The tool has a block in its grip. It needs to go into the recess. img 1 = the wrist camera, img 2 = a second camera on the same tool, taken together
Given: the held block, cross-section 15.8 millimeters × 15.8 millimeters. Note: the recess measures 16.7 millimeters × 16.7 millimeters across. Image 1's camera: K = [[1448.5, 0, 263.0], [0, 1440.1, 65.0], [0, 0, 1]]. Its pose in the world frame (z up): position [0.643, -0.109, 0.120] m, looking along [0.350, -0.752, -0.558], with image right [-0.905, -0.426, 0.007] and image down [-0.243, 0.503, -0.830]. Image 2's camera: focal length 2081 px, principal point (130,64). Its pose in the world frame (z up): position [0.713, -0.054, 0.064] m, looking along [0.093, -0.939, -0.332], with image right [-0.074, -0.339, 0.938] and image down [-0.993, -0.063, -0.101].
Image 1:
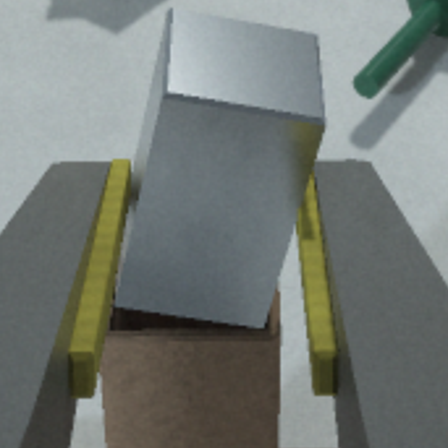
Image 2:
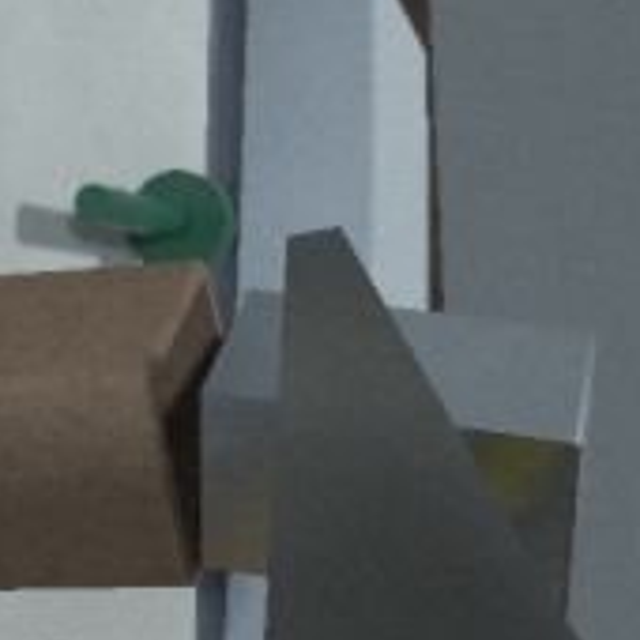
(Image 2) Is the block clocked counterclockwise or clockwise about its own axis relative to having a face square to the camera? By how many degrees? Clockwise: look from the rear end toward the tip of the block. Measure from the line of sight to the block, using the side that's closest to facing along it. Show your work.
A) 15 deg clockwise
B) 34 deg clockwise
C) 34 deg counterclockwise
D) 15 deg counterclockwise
Across its tip, its midline runs from (219,501) to (220,341)
Square to the camera, that would run from (206,518) to (232,329)
So it's rolled about 34° counterclockwise
Answer: C
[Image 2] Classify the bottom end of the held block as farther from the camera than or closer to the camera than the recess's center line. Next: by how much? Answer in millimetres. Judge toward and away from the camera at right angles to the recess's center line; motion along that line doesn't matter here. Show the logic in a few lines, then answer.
Image 2: tip at (219,423), recess at (201,418)
Image 1: tip at (190,269), recess at (190,276)
Let g be the gap along the axis, d the offset away from image 2's camera, and s the offset downward in image 2
s ≈ 0.5 mm
In image 2 it looks 1.4 mm out along the axis: 0.95 g + 0.31 d = 1.4
In image 1 it looks -0.1 mm across the axis (right is positive): 0.55 d + 0.83 s = -0.1
Solving: g = 1.8 mm, d = -0.9 mm
Answer: Closer, 0.9 mm
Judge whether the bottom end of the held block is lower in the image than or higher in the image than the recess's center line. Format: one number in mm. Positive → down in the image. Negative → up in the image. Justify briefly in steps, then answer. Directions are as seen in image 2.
Tip at (219,423), recess at (201,418)
Gap along the axis ≈ 1.7 mm
Pushed straight in, it lands at (198,424)
Its miss has a component of 5.9 px down in the image
Scale that way ≈ 12.81 px/mm
Offset = 5.9 / 12.81 = 0.5 mm
Answer: 0.5
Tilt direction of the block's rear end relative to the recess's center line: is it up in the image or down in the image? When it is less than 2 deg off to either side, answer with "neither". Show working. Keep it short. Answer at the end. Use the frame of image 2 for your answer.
Tip at (219,423)
20 mm back along its center line: (474,460)
If it were straight, that would be at (471,411)
The difference has a component of 49.1 px down in the image
At about 13.4 px/mm, that's 49.1 / 13.4 = 3.7 mm
Its rear end leans asin(3.7 / 20) = 11° that way, so its tip points up in the image
Answer: Down
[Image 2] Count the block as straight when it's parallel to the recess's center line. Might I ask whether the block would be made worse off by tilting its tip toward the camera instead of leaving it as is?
Yes
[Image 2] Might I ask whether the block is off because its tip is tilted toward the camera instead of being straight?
Yes
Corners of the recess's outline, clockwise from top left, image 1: (119,227), (265,226), (268,329), (109,330)
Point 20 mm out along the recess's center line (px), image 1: (186,130)
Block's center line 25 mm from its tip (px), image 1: (238,86)
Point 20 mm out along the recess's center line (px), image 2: (450,406)
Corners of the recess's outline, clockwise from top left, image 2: (205,275), (245,450), (197,569), (151,381)
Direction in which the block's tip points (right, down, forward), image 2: [-0.96, -0.10, 0.26]
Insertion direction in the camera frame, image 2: [-0.94, 0.10, 0.33]
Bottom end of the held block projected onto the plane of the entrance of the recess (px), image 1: (190,281)
